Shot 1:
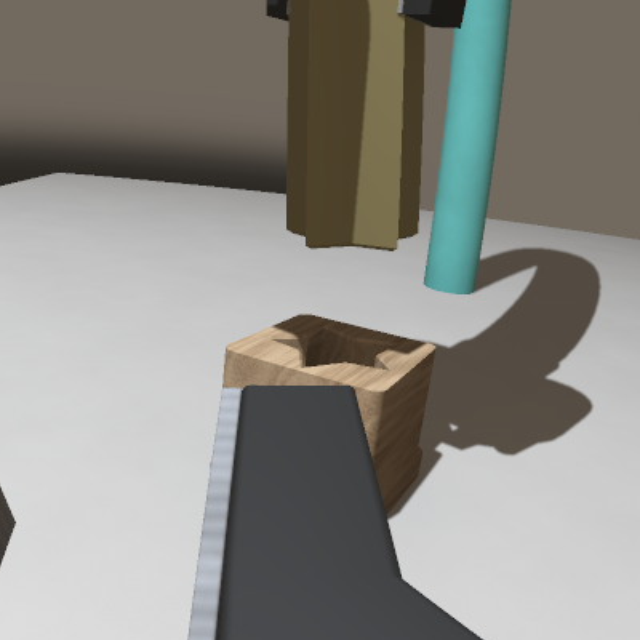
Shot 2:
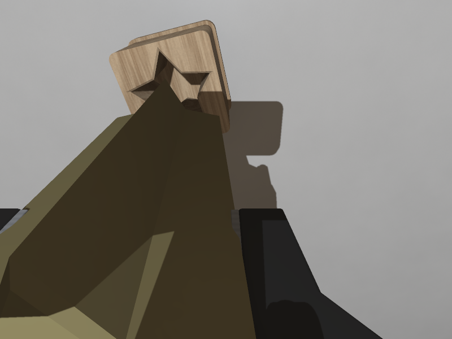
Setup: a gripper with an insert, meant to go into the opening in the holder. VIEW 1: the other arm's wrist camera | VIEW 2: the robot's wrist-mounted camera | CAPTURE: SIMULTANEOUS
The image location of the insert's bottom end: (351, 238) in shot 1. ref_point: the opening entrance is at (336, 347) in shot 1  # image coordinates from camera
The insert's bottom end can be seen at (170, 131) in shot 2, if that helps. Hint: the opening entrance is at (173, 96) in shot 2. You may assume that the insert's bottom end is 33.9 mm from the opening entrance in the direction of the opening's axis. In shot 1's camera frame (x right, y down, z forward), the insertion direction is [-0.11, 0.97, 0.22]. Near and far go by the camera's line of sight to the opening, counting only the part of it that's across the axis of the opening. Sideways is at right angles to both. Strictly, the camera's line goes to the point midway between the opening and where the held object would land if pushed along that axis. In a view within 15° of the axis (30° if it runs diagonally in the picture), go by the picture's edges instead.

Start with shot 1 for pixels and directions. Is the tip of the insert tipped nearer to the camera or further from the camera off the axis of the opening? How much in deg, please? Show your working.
If it were straight, the insert would be seen about 81° from end-on
It's seen about 79° from end-on
Its back end leans 81 - 79 = 2° nearer to the camera, so its tip points further from the camera
Final answer: Further, 2°

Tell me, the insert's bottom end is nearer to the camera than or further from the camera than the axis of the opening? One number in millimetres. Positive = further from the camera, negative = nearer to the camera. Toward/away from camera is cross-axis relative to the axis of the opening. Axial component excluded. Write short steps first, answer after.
Shot 1: tip at (351, 238), opening at (336, 347)
Shot 2: tip at (170, 131), opening at (173, 96)
Let g be the gap along the axis, d the offset away from shot 1's camera, and s the offset to the right in shot 1
s ≈ 0.4 mm
In shot 1 it looks 34.2 mm out along the axis: 0.95 g + 0.31 d = 34.2
In shot 2 it looks 5.7 mm across the axis (right is positive): 0.91 d - 0.41 s = 5.7
Solving: g = 33.9 mm, d = 6.4 mm
Final answer: 6.4

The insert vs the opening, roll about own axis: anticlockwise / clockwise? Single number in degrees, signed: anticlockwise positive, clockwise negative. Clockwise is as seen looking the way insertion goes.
-13
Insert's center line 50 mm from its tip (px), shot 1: (355, 78)
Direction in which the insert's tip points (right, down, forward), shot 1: [-0.01, 0.97, 0.26]
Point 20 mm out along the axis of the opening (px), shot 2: (166, 108)
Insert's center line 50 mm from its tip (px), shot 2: (149, 191)
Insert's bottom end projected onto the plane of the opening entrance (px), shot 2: (180, 106)
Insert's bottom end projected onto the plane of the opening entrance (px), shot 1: (338, 341)
